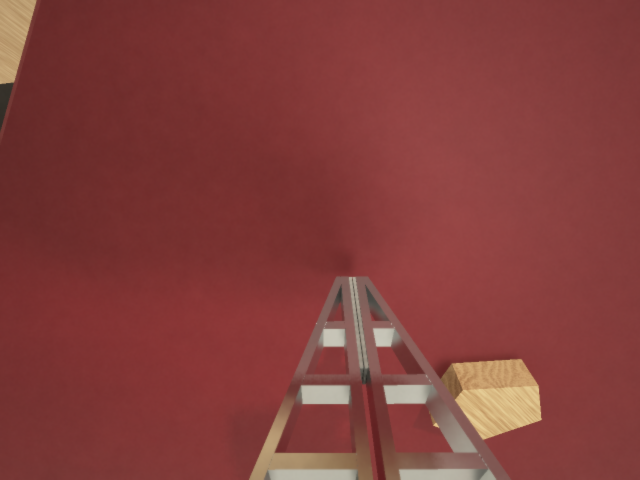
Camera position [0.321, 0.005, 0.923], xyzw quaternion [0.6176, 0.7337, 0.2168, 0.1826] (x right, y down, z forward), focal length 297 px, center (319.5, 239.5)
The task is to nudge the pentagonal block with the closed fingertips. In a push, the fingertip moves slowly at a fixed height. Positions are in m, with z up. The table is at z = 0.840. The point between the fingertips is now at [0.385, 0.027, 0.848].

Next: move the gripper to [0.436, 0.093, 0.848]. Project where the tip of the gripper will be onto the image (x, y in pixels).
[469, 389]

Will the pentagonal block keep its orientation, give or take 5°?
Yes.
